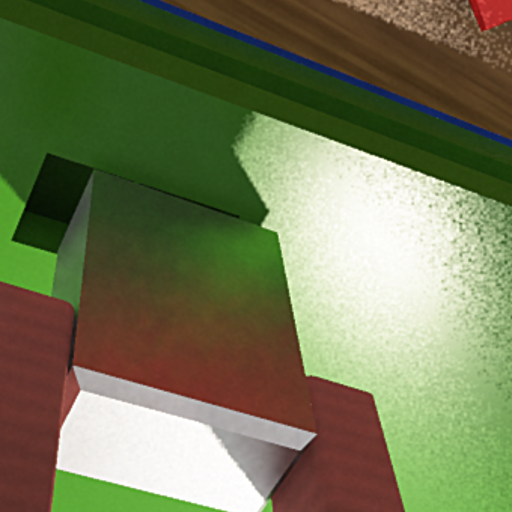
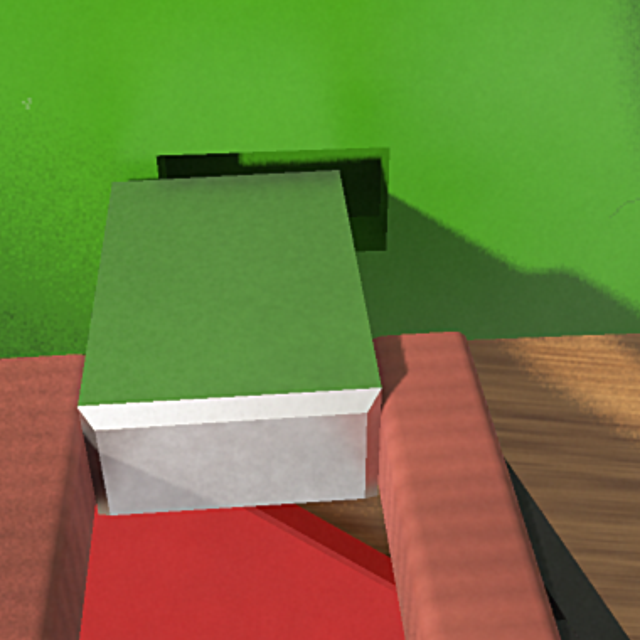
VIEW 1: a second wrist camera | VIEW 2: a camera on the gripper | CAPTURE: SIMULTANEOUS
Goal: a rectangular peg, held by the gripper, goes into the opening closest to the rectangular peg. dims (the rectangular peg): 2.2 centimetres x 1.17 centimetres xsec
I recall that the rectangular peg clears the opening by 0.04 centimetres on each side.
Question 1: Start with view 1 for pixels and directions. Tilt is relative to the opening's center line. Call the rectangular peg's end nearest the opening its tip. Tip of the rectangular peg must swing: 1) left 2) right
1

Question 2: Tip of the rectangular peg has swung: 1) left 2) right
2

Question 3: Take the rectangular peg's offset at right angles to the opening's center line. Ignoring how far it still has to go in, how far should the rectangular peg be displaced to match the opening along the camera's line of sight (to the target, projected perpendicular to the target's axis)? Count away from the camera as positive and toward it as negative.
-0.8 mm

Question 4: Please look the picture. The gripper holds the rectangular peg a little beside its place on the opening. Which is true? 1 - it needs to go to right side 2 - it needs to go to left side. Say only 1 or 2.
2

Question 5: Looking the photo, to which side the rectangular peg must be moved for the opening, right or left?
Left
